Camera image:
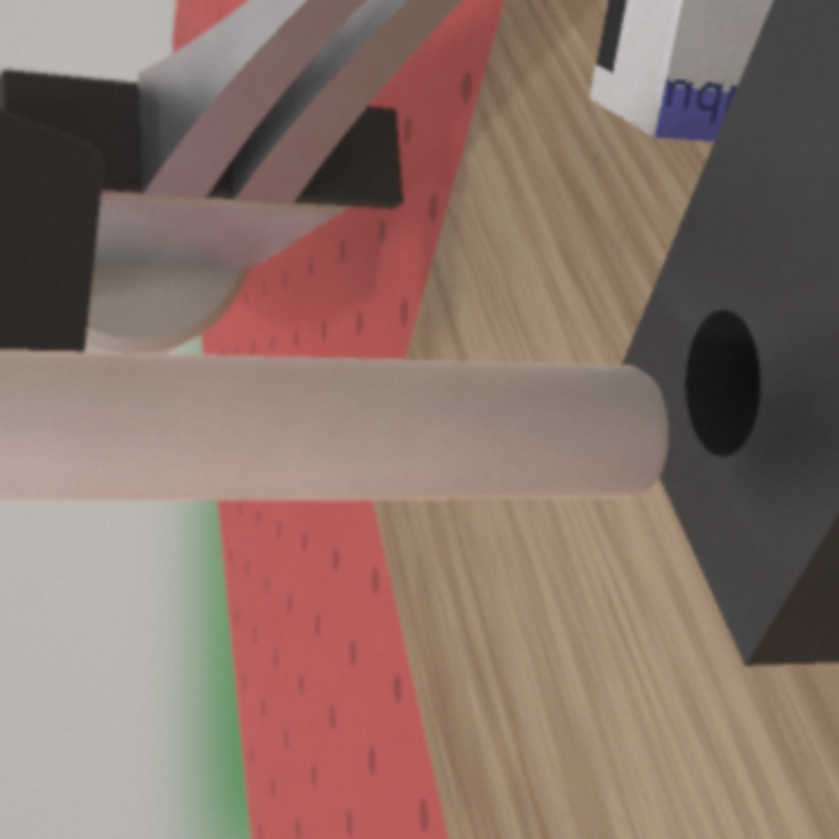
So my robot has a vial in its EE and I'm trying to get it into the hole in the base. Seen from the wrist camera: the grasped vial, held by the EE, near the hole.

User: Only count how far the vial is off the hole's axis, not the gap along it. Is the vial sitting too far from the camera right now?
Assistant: Yes
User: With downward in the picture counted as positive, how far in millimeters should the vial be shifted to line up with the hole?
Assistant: -4.0 mm
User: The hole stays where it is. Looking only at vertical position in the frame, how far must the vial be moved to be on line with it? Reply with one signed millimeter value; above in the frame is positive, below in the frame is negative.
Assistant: +4.0 mm
